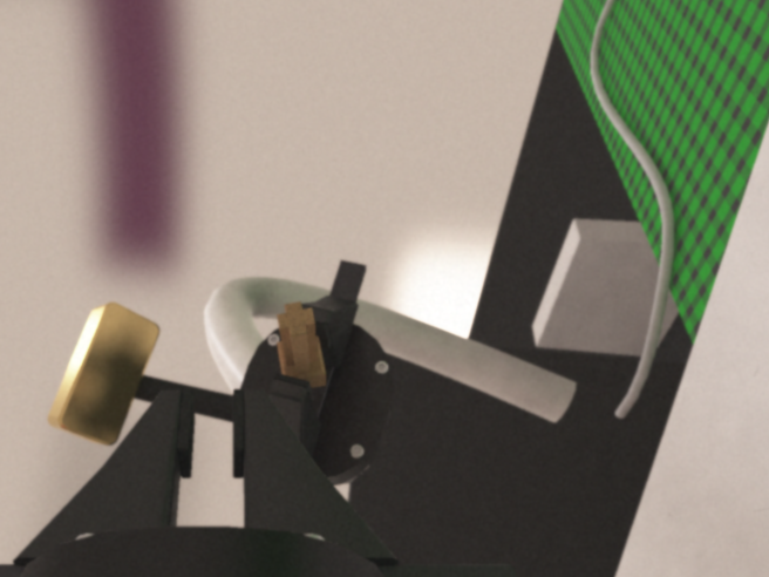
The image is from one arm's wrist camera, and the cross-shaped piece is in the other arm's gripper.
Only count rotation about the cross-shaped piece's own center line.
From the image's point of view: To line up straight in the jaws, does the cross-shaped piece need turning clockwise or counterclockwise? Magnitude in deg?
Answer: clockwise, 27°
